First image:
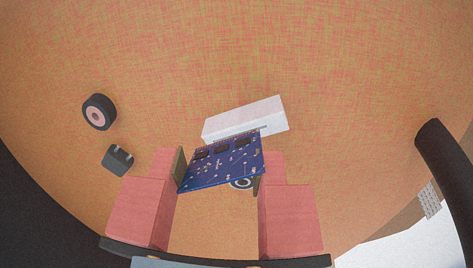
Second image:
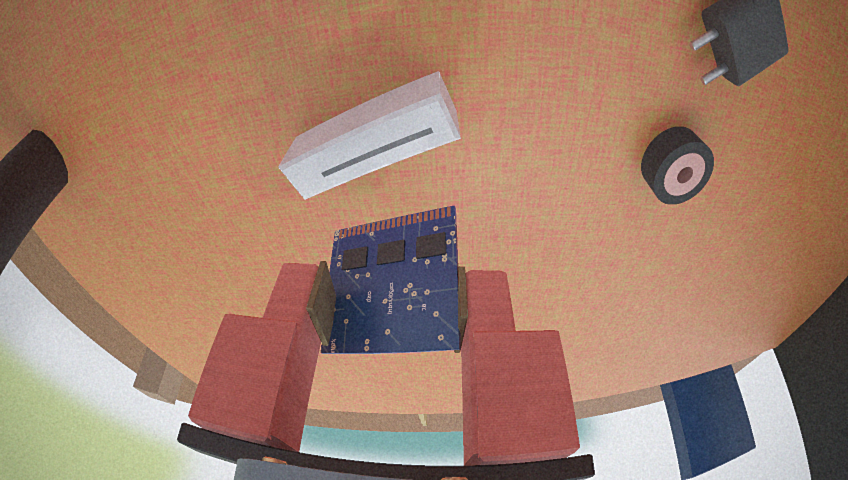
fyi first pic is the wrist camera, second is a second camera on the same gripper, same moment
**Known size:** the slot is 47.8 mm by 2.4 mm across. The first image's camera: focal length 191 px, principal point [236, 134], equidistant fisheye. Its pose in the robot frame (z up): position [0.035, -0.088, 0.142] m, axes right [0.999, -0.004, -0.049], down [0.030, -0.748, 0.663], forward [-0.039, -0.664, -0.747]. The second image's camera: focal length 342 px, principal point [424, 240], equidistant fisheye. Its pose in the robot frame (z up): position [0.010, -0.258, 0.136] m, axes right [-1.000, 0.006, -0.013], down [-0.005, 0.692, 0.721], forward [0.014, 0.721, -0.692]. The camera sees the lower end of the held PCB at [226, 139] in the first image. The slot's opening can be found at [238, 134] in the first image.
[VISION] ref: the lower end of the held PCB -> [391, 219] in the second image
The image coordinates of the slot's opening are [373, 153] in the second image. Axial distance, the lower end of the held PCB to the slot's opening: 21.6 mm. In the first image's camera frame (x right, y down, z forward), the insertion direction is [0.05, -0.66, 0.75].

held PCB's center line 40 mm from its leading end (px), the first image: [219, 176]
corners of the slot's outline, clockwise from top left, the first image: [212, 141], [266, 124], [267, 127], [213, 142]
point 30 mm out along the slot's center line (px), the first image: [237, 162]
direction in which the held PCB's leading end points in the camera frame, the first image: [0.05, -0.43, 0.90]
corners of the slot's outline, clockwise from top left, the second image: [320, 172], [431, 127], [433, 132], [324, 177]
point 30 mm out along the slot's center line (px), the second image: [361, 204]
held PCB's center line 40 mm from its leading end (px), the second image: [384, 332]
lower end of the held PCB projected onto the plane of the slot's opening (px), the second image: [395, 182]
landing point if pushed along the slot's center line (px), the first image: [229, 120]
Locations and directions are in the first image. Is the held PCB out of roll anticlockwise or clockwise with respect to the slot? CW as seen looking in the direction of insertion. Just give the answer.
clockwise
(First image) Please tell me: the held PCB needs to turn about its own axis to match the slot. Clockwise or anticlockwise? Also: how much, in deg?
anticlockwise, 2°
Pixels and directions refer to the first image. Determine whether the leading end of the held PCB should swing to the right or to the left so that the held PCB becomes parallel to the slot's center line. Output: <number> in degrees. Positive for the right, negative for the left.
-1
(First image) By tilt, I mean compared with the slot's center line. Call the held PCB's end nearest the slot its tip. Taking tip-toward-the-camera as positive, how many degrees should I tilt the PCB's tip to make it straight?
16 degrees
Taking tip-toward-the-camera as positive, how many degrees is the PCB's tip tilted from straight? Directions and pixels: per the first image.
-16 degrees
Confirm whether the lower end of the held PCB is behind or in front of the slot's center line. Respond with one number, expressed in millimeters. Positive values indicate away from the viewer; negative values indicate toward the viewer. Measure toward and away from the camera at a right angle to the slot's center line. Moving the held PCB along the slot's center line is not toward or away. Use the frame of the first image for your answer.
-13
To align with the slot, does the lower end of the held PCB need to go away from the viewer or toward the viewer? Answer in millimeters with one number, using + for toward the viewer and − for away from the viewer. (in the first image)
-13
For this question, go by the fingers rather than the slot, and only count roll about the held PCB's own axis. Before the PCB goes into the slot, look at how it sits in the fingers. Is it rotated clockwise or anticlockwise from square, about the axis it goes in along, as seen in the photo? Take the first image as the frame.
It's rotated anticlockwise from square.
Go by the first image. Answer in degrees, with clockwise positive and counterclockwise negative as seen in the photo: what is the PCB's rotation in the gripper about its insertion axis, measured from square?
-22°
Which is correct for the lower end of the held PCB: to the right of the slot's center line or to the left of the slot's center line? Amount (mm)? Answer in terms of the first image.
left, 9 mm
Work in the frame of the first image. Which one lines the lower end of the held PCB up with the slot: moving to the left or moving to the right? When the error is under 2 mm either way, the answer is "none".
right
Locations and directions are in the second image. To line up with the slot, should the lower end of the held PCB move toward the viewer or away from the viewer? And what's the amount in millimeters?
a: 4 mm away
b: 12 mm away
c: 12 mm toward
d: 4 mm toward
c
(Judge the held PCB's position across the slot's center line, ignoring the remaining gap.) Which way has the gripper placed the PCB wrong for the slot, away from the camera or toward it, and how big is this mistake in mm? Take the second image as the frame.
Away from the camera, 12 mm.
